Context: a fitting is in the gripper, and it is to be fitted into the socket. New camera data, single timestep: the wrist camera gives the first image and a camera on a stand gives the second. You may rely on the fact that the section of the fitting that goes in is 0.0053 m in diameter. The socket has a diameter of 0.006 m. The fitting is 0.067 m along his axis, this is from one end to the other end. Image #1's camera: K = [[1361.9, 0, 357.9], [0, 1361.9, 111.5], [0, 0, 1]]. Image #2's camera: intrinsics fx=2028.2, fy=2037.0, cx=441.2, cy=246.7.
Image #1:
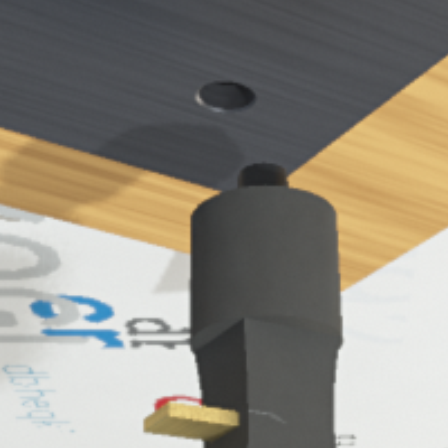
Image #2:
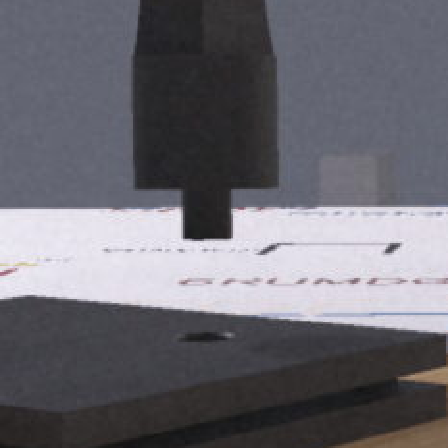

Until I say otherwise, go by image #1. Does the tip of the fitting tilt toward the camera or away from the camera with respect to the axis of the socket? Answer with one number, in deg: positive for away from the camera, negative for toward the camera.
0
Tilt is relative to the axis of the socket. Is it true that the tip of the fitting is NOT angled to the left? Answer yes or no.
no
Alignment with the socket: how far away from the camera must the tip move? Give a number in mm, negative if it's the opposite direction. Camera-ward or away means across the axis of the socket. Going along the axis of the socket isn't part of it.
0.6
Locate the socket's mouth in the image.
(226, 97)
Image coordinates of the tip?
(263, 174)
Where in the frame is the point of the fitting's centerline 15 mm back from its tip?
(265, 307)
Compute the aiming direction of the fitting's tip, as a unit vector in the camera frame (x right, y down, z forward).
[-0.06, -0.86, 0.51]
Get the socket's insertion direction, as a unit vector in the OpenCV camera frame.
[0.00, -0.86, 0.51]
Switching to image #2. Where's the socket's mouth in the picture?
(204, 337)
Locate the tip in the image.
(207, 239)
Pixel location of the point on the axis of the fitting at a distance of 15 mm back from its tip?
(204, 95)
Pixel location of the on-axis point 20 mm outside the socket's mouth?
(199, 141)
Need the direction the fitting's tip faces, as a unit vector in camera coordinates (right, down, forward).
[0.01, 1.00, 0.04]
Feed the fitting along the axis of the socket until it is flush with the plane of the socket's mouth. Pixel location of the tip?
(209, 331)
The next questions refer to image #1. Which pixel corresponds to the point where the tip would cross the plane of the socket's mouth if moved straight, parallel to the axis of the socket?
(266, 96)
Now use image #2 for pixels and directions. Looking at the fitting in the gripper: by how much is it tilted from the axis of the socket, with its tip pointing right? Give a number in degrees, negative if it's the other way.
0
